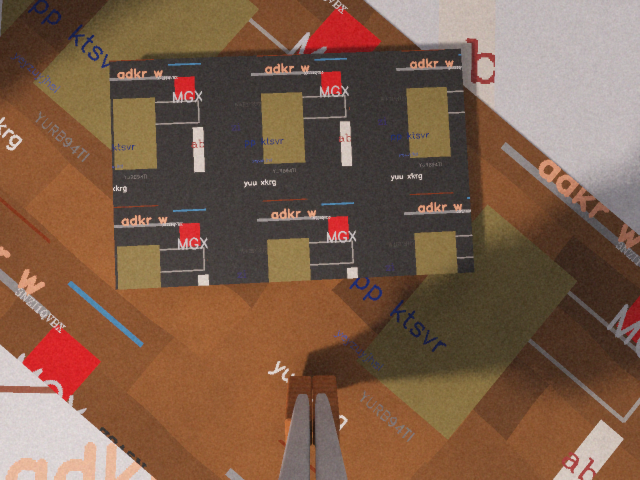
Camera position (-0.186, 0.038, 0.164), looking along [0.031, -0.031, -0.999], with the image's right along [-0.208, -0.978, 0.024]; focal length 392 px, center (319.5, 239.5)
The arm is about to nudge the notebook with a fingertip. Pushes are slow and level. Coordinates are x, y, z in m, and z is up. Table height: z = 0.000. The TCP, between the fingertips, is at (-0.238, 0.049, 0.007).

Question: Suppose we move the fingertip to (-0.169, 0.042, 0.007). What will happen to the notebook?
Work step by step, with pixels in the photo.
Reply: The push goes from (312, 388) to (293, 215).
In the photo, it goes mostly up.
The center of mass is at (292, 169).
The push's line passes through the center of mass.
Pushing up, through the center of mass, slides it with almost no turn.
Answer: It slides along with almost no turn.
